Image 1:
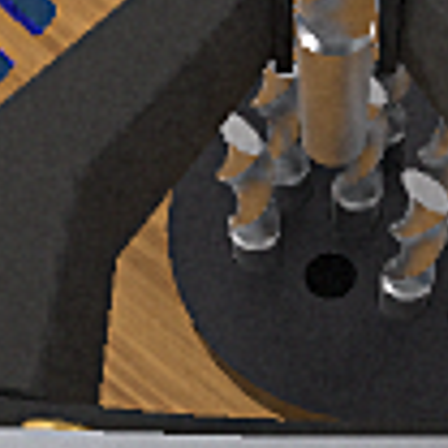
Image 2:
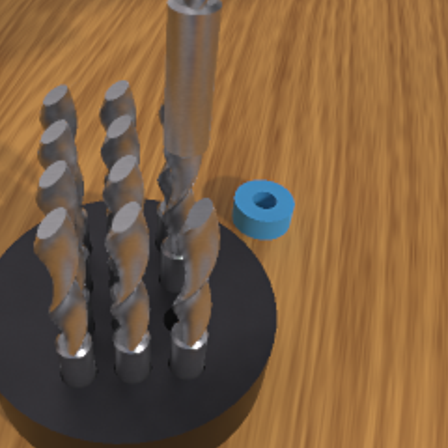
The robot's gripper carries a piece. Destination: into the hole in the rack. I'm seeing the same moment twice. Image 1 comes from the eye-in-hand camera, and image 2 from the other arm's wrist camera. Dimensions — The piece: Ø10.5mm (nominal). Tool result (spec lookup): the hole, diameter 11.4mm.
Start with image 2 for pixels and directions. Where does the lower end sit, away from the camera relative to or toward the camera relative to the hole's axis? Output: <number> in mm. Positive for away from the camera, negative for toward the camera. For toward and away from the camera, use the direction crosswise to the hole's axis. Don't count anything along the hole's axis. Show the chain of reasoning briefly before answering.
Image 2: lower end at (186, 146), hole at (181, 319)
Image 1: lower end at (333, 140), hole at (330, 275)
Let g be the gap along the axis, d the offset away from image 2's camera, and s the offset to the right in image 2
s ≈ -1.6 mm
In image 2 it looks 40.8 mm out along the axis: 0.57 g + 0.82 d + 0.01 s = 40.8
In image 1 it looks 0.3 mm across the axis (right is positive): 0.88 d - 0.47 s = 0.3
Solving: g = 72.3 mm, d = -0.5 mm
Answer: -0.5
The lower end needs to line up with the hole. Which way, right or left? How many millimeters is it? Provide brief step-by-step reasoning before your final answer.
Lower end at (186, 146), hole at (181, 319)
Gap along the axis ≈ 71.9 mm
Pushed straight in, it lands at (176, 320)
Its miss has a component of 5.1 px left
Scale that way ≈ 3.17 px/mm
Offset = 5.1 / 3.17 = 1.6 mm
Answer: right, 1.6 mm
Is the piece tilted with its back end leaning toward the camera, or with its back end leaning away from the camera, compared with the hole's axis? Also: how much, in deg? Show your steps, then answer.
Lower end at (186, 146)
30 mm back along its center line: (192, 37)
If it were straight, that would be at (192, 37)
The difference has a component of 0.0 px toward the camera
At about 2.41 px/mm, that's 0.0 / 2.41 = 0.0 mm
Its back end leans asin(0.0 / 30) = 0° that way
Answer: 0°
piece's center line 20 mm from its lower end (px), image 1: (334, 85)
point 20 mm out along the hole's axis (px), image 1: (330, 248)
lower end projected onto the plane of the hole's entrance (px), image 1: (332, 269)
